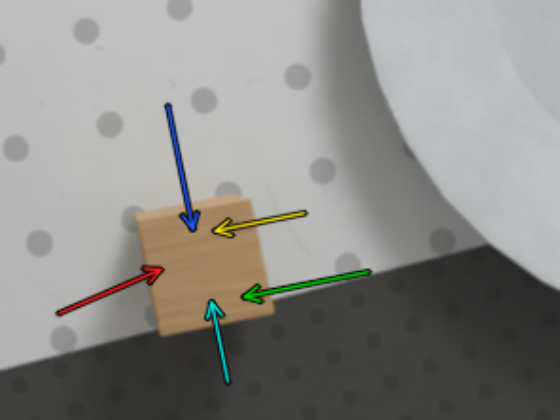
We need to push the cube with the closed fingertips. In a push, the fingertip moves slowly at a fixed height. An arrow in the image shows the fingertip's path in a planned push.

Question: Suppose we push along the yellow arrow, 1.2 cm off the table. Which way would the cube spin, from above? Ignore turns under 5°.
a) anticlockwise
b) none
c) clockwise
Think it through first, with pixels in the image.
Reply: The push goes from (304, 213) to (215, 230).
In the image, it goes mostly left.
The center of mass is at (199, 260).
The push's line passes above the center of mass.
Pushing left, above the center of mass, turns it counterclockwise.
Answer: a
